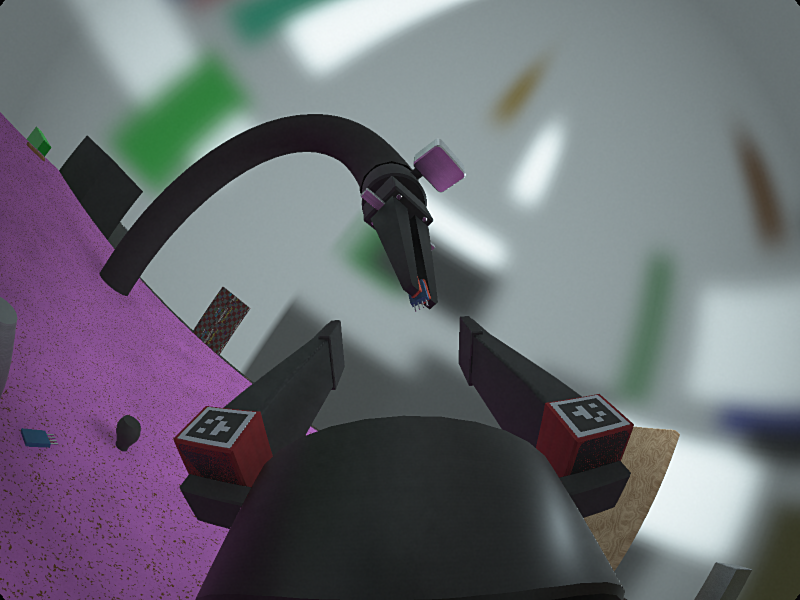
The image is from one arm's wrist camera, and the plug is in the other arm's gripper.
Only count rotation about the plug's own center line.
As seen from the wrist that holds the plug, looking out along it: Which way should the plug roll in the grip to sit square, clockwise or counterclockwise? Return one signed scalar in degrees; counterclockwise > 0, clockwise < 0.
-19
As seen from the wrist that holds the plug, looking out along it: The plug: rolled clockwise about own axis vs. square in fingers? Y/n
no
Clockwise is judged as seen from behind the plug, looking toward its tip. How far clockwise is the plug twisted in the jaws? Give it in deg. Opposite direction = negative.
-19
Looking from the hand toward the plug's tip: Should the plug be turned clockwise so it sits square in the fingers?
yes
